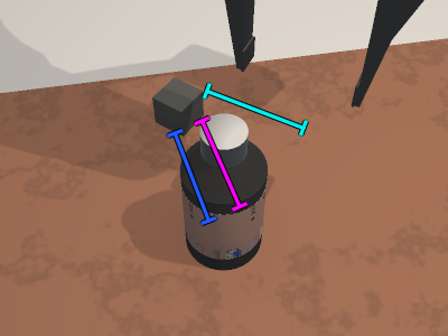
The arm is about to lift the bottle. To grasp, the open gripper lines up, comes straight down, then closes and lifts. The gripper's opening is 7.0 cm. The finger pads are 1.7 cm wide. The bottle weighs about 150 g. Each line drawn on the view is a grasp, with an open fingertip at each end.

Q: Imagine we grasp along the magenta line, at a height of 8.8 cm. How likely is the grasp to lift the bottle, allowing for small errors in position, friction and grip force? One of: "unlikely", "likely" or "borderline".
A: likely
